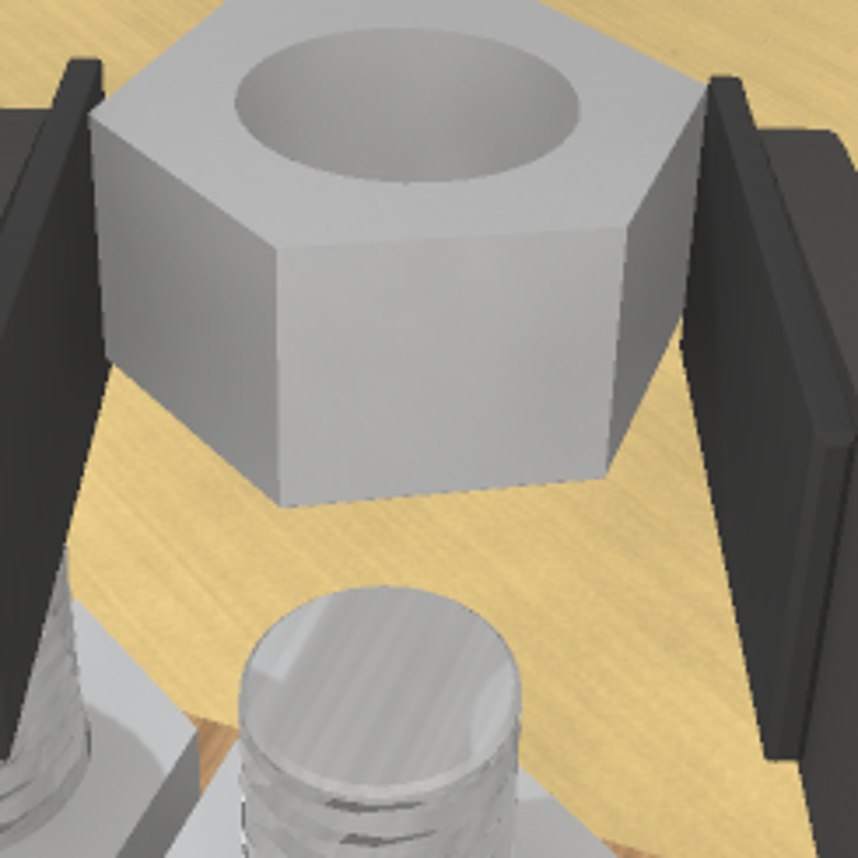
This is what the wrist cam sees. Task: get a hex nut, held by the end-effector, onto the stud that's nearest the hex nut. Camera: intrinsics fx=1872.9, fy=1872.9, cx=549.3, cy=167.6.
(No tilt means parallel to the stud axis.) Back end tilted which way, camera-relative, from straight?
Away from the camera.

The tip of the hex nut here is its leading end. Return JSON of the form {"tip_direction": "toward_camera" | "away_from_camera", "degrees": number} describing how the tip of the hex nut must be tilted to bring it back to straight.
{"tip_direction": "away_from_camera", "degrees": 3}

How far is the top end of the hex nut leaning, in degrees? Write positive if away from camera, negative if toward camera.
+3°

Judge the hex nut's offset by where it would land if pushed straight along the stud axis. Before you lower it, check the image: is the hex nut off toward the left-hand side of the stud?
No

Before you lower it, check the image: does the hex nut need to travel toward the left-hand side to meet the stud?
Yes

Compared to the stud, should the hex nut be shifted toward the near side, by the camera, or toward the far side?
Toward the near side, 4.9 mm.
